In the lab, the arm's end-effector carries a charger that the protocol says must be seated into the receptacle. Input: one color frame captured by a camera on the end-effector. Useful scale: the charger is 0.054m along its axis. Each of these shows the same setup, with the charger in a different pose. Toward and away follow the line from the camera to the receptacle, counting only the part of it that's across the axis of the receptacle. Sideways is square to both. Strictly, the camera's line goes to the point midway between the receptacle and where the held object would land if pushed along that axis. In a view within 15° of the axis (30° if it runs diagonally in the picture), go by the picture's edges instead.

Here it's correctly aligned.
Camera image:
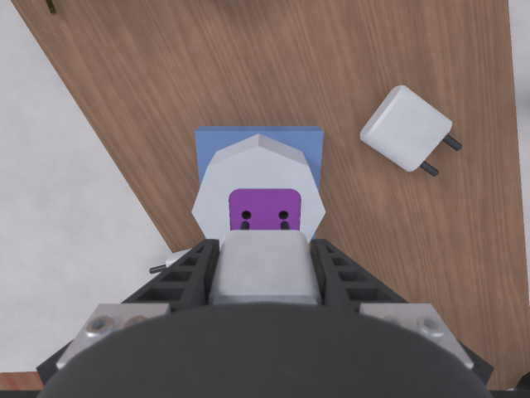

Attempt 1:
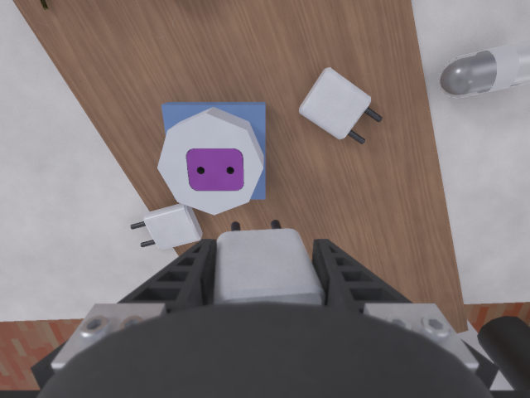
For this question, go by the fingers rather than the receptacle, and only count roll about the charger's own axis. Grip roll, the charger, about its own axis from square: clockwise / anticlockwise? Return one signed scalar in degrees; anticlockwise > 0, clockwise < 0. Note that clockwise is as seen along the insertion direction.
-0.7
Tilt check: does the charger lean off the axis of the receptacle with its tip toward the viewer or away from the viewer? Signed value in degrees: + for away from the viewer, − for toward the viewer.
+2.2
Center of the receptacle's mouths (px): (215, 170)

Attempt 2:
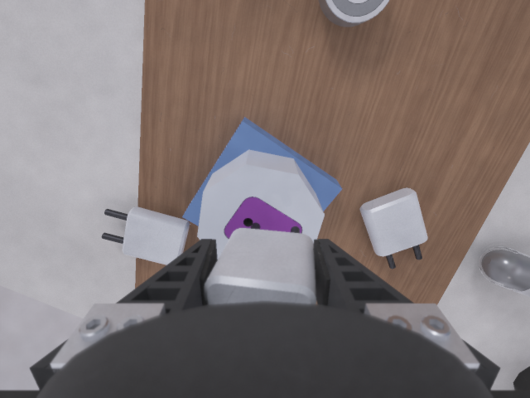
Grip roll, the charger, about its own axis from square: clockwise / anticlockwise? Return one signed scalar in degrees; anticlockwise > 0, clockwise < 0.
-2.3
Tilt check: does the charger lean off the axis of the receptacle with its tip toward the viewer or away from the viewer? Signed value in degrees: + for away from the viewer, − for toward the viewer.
+4.4
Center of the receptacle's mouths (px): (263, 231)

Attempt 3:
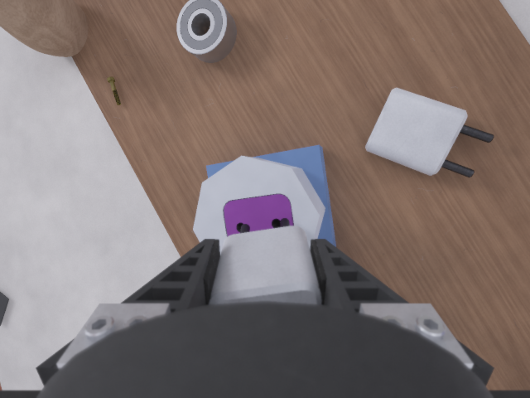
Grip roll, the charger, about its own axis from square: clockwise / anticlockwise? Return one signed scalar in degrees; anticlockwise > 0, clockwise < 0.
+9.6
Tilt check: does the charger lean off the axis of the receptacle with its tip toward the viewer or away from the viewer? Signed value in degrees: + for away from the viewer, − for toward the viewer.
+4.9
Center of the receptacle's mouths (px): (258, 225)

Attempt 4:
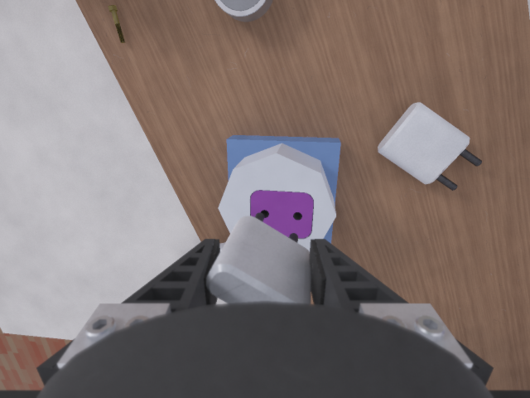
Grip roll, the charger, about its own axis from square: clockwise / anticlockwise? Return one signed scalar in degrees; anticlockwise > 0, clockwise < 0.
-30.3
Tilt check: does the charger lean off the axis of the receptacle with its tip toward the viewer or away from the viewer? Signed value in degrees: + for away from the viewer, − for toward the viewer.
-0.1
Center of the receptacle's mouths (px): (281, 215)
